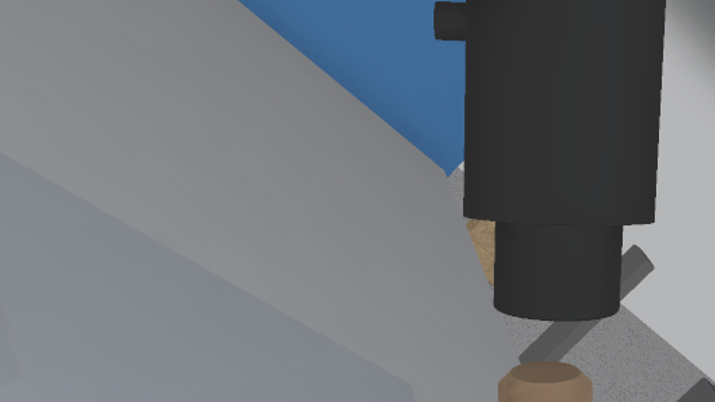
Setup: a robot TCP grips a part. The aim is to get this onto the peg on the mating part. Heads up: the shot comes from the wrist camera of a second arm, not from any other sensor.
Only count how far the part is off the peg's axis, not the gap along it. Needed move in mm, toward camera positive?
4.5 mm
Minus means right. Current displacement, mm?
-1.9 mm
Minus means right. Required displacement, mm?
1.9 mm
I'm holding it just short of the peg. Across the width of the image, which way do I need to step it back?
To the left.
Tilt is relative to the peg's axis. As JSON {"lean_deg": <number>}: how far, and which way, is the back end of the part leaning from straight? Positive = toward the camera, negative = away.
{"lean_deg": -2.3}
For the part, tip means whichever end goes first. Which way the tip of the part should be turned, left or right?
It should be turned to the right.
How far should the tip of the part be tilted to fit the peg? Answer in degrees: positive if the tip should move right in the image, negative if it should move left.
+2.0°
